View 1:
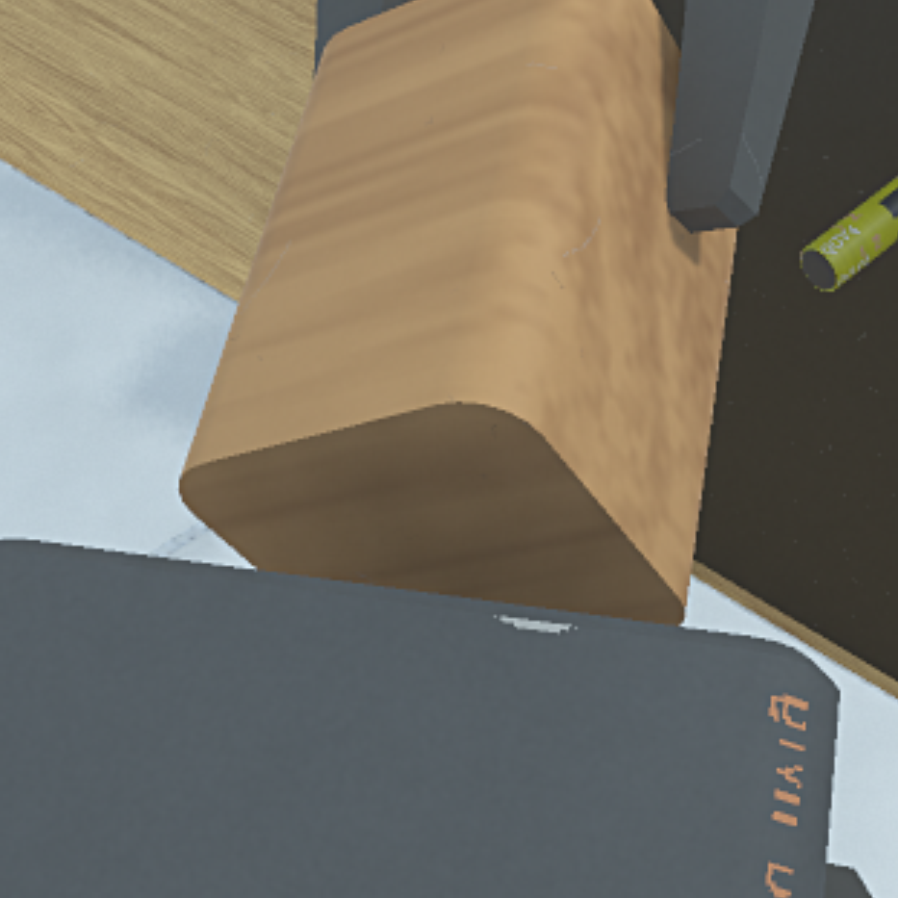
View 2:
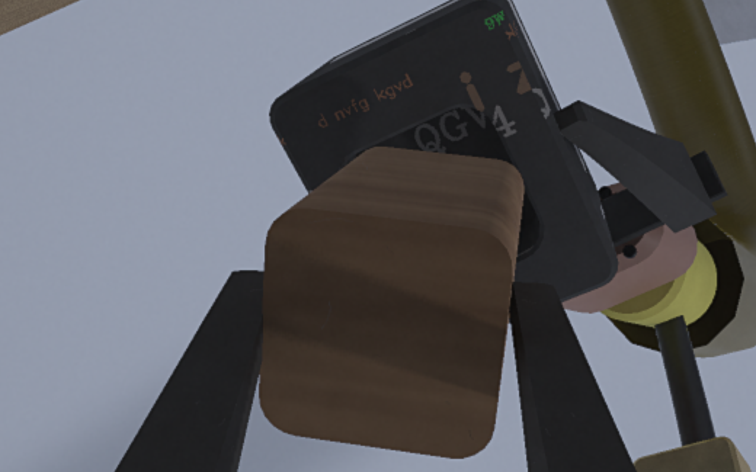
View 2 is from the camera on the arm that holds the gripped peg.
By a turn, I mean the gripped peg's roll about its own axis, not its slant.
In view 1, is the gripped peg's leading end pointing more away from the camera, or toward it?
Toward
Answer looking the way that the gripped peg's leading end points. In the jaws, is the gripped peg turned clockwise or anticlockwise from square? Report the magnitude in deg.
2° clockwise
